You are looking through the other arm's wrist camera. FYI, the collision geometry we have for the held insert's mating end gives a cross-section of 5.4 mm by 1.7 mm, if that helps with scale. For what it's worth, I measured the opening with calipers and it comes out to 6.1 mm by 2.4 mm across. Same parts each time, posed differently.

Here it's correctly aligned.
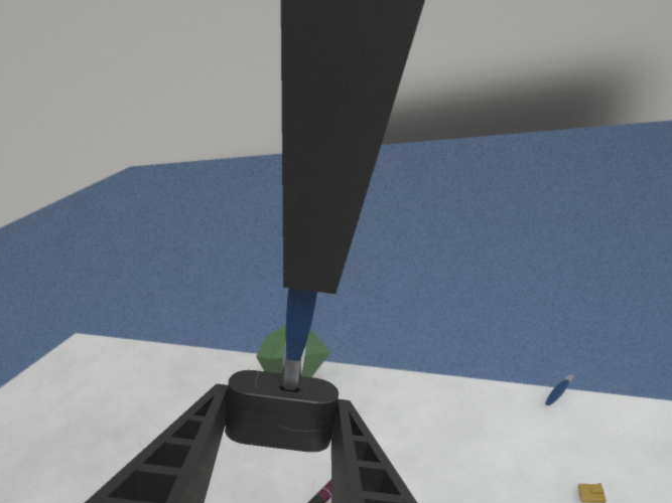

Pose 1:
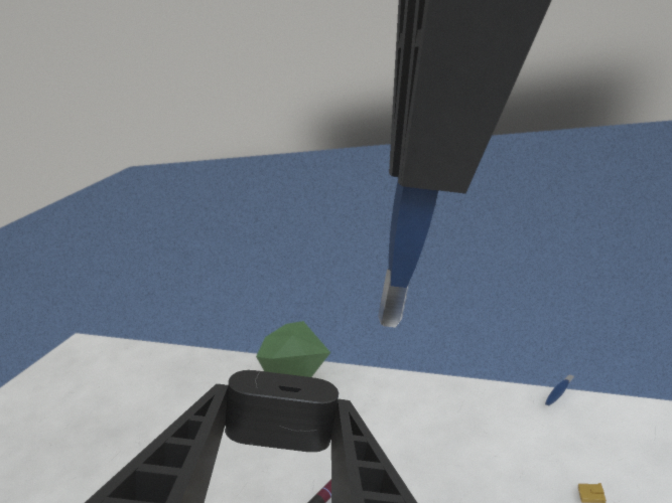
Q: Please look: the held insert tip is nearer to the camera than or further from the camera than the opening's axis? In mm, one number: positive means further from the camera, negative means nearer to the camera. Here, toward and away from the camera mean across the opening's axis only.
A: -14.3

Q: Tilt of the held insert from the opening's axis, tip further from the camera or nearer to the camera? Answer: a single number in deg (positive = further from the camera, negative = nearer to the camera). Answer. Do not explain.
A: -3
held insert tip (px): (389, 325)
